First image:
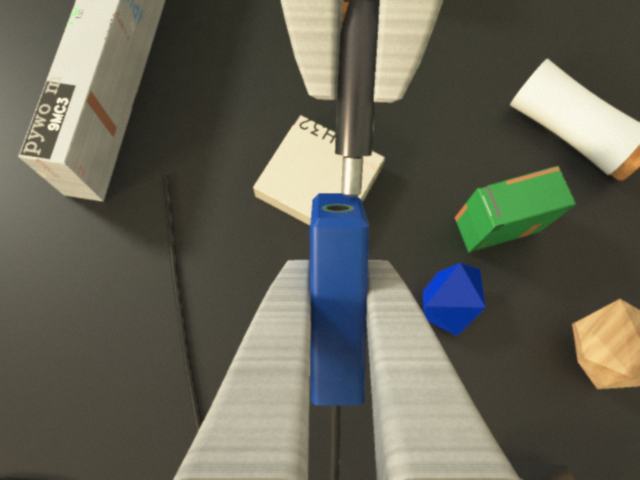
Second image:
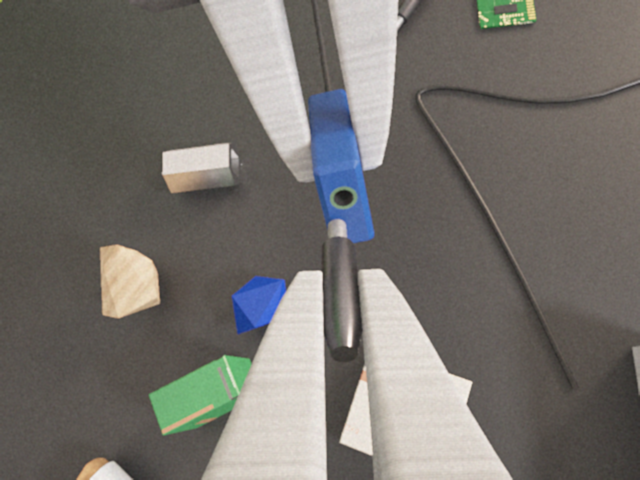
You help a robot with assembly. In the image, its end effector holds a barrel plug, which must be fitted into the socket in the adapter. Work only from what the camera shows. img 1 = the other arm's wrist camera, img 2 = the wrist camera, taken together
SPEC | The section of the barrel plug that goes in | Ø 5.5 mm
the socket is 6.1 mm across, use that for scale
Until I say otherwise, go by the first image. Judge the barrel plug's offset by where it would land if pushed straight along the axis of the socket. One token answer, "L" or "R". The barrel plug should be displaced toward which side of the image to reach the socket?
L

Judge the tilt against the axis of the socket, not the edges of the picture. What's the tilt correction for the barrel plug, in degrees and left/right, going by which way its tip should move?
2° right

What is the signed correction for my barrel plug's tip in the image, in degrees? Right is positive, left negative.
2°

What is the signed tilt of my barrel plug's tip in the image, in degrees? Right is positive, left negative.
-2°

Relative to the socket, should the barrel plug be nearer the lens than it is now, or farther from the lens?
Nearer

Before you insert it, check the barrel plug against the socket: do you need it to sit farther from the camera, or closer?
Closer

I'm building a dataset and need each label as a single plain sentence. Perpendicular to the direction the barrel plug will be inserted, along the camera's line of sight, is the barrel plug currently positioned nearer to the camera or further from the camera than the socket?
It is positioned further from the camera.

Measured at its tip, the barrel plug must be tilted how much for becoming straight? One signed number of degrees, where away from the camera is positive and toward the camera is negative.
+2°

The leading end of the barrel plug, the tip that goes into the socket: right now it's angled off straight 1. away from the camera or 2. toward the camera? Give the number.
2

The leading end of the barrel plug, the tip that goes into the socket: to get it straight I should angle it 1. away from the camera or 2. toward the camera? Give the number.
1
